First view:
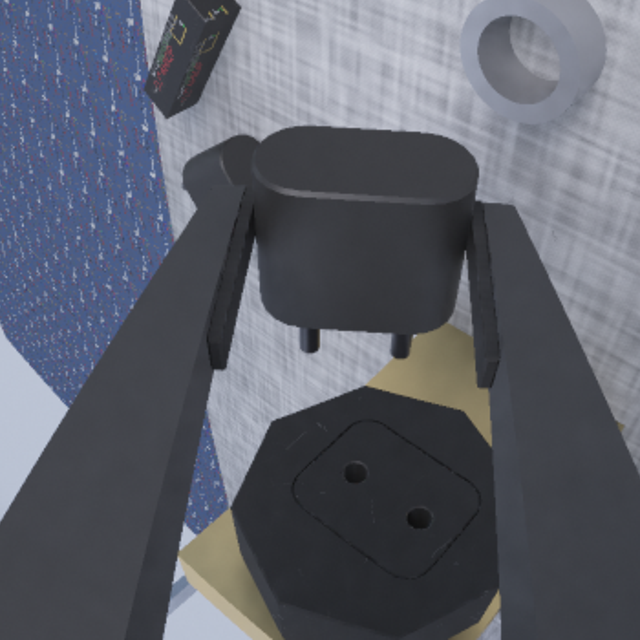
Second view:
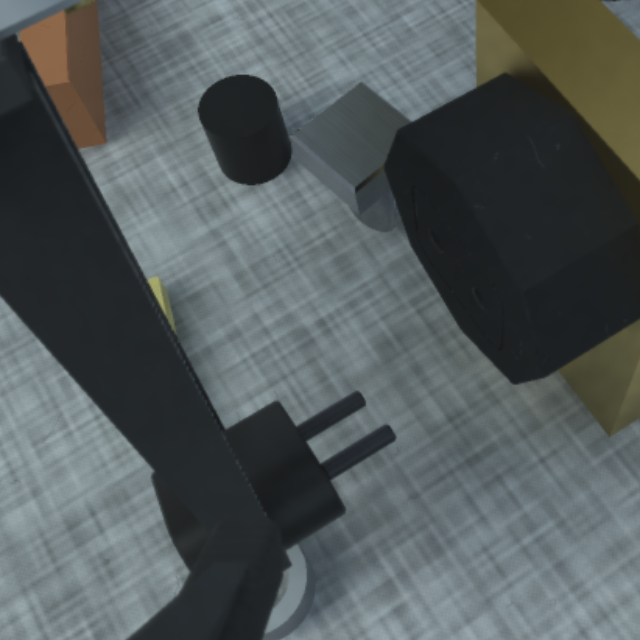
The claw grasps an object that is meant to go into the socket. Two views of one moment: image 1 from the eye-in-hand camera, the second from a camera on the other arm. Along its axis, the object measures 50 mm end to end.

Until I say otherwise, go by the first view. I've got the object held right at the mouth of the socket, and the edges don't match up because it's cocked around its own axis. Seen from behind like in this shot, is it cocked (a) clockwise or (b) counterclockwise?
b
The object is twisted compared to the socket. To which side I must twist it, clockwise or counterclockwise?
Clockwise
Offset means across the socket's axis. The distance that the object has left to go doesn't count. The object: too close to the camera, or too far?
Too far
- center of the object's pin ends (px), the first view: (354, 350)
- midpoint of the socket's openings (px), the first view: (386, 495)
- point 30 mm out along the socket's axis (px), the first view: (398, 427)
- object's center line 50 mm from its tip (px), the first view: (365, 160)
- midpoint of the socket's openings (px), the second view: (457, 269)
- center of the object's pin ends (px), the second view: (376, 413)
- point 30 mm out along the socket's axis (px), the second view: (347, 333)
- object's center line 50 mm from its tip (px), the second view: (180, 532)
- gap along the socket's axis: 33.5 mm
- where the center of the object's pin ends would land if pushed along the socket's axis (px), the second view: (498, 340)
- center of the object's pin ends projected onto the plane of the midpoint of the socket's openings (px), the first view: (349, 433)
